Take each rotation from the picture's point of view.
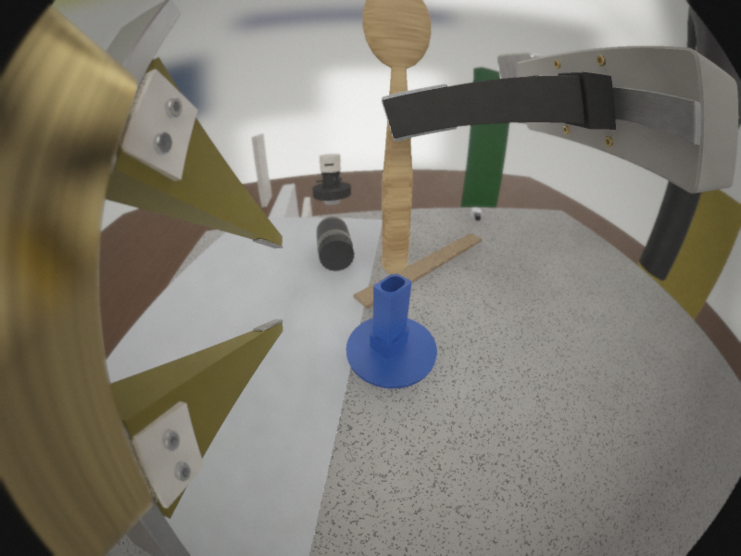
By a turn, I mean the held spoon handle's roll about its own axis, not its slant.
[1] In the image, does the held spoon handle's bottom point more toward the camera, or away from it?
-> away

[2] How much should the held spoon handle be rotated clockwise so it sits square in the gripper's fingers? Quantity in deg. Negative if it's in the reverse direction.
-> 14
